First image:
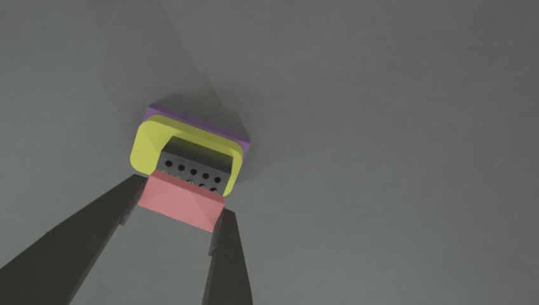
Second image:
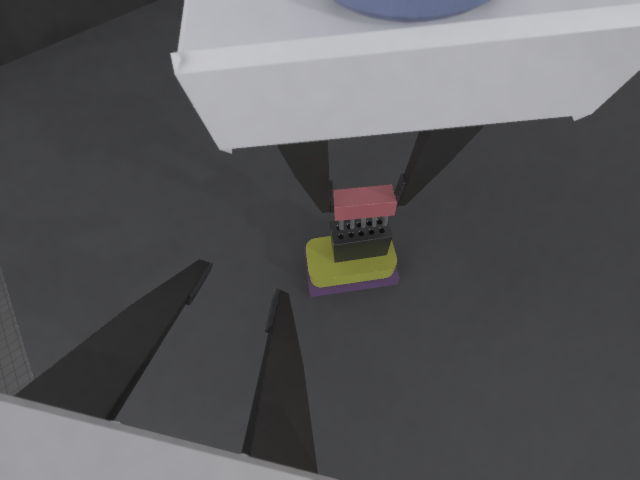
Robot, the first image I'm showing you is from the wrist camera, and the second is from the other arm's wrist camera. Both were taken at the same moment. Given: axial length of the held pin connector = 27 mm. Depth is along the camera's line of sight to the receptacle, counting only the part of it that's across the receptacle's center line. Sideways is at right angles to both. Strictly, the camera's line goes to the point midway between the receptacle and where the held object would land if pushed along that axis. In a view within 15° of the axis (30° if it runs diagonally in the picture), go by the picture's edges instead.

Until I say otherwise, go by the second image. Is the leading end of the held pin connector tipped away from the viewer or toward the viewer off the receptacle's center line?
toward

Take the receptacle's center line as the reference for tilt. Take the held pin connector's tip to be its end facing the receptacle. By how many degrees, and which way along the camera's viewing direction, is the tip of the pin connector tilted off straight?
9° toward the camera

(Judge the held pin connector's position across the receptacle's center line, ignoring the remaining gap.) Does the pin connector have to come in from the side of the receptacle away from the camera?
No

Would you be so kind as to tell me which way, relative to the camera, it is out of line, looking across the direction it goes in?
Toward the camera

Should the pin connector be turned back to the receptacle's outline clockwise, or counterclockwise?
counterclockwise

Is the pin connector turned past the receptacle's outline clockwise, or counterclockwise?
clockwise
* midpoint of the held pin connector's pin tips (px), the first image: (187, 188)
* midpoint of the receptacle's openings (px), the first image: (191, 177)
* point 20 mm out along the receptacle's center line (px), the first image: (185, 191)
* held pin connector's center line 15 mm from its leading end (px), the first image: (184, 197)
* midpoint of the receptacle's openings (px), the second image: (360, 228)
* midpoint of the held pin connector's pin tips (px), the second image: (362, 222)
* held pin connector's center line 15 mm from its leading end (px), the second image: (363, 208)
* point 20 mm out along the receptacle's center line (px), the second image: (361, 214)
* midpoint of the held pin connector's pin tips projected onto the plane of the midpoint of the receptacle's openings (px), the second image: (361, 230)
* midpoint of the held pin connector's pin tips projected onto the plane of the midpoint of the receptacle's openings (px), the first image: (191, 180)
